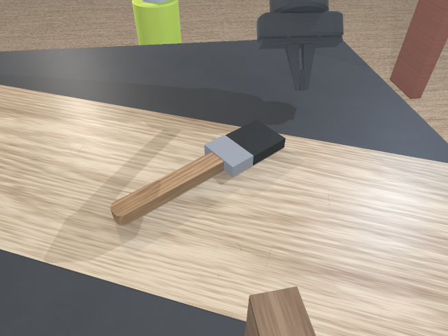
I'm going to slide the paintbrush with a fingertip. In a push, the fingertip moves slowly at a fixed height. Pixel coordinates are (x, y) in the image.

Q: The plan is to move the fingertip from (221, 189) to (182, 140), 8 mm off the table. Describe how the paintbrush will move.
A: It slides, and turns clockwise by about 45° (seen from above).
